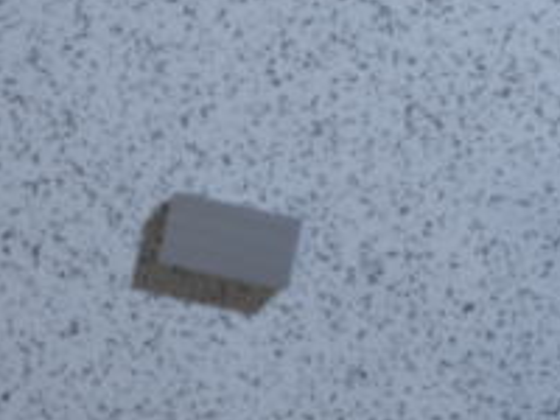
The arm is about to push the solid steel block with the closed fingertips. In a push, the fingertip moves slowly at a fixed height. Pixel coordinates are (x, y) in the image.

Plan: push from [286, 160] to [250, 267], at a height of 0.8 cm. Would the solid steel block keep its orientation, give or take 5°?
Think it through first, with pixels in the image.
In the image, it goes mostly down.
The center of mass is at [231, 239].
The push's line passes right of the center of mass.
Pushing down, right of the center of mass, turns it clockwise.
Answer: No
